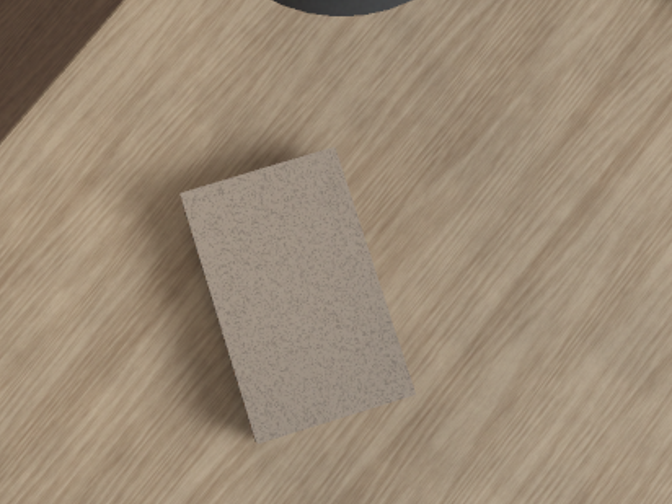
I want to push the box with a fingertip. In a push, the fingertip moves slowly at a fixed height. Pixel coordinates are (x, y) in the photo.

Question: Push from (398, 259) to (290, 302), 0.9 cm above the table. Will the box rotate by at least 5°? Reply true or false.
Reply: false
